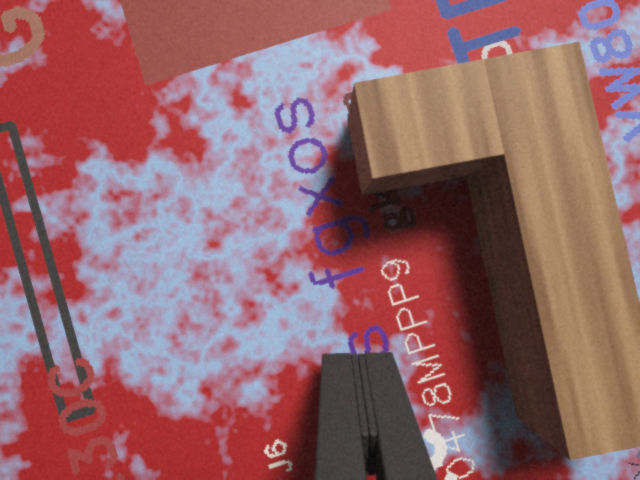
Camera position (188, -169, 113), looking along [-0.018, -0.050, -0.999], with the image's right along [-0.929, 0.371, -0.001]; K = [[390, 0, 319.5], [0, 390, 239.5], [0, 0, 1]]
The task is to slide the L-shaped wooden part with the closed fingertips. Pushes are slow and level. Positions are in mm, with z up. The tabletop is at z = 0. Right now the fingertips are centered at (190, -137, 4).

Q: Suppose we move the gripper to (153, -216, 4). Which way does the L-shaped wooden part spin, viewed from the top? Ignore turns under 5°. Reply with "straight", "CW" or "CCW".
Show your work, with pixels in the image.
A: The push goes from (357, 371) to (372, 63).
In the image, it goes mostly up.
The center of mass is at (512, 218). Projected to the push's height, it's at (499, 221).
The push's line passes left of the center of mass.
Pushing up, left of the center of mass, turns it clockwise.
Answer: CW
